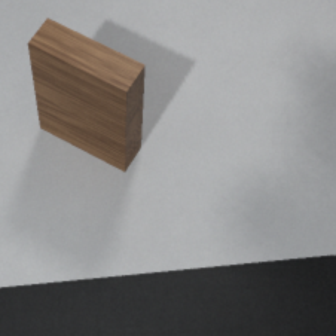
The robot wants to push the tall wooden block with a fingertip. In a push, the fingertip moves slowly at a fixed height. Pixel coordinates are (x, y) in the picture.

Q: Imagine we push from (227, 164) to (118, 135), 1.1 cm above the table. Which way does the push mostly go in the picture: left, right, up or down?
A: left

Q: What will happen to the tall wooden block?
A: It slides along with almost no turn.
